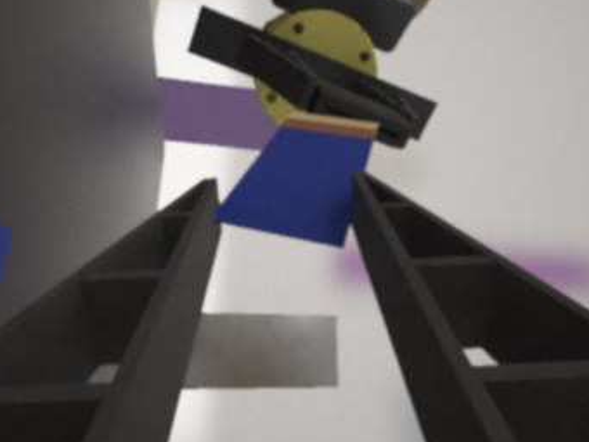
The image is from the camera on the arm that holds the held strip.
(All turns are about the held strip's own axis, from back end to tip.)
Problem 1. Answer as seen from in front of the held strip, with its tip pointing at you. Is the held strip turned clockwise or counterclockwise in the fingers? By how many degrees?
3 degrees counterclockwise
